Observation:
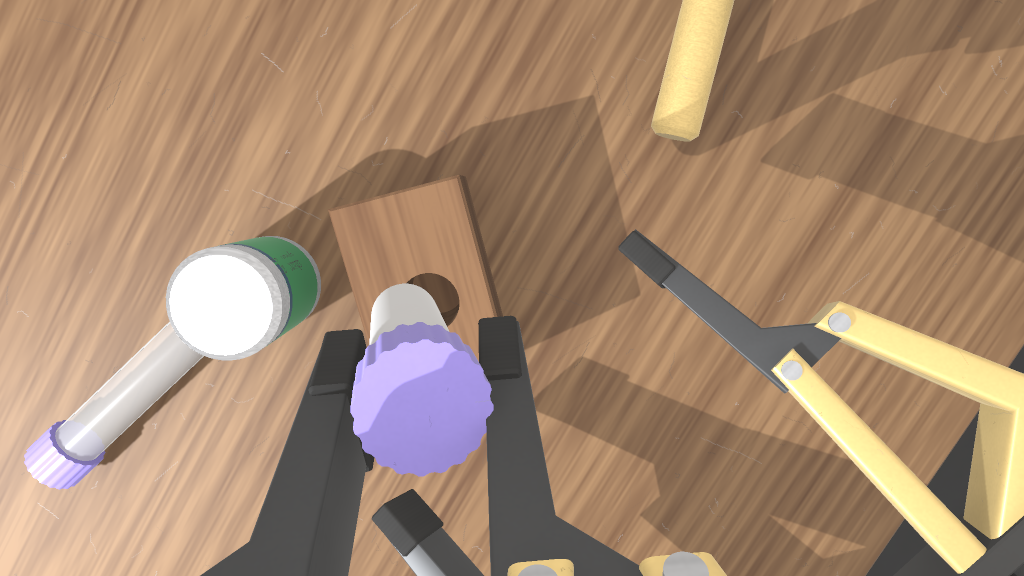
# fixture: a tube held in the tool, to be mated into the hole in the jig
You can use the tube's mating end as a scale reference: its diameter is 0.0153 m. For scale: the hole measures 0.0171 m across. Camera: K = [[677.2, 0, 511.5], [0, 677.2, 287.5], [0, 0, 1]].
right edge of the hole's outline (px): [459, 302]
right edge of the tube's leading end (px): [434, 314]
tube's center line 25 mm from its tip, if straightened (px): [387, 339]
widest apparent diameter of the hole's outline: 61 px
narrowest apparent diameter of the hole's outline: 59 px
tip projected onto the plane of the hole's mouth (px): [421, 293]
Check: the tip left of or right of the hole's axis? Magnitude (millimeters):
2.2 mm left
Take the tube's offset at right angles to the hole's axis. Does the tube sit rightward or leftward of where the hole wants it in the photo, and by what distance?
Leftward, 2.2 mm
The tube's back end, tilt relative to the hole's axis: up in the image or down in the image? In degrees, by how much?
0.1° up
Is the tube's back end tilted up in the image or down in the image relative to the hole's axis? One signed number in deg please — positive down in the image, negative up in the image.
-0.1
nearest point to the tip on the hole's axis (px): [414, 327]
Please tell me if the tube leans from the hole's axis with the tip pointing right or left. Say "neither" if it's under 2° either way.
left
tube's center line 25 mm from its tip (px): [409, 338]
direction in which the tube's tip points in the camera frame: [-0.19, -0.14, 0.97]
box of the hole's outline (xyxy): [399, 273, 459, 332]
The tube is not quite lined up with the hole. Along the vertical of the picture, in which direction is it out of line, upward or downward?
Upward
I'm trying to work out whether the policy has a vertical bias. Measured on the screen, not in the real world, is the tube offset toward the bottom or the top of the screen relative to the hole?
Top
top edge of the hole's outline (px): [428, 273]
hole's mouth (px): [429, 302]
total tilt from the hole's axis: 9.9°
